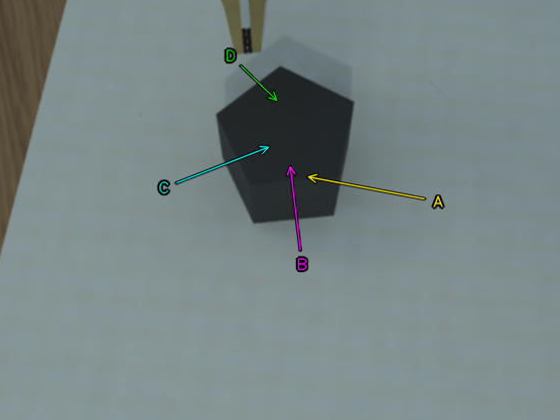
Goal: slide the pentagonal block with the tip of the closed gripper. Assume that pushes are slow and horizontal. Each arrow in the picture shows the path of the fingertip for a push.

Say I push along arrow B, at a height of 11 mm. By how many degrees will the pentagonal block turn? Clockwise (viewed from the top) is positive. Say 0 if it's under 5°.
0
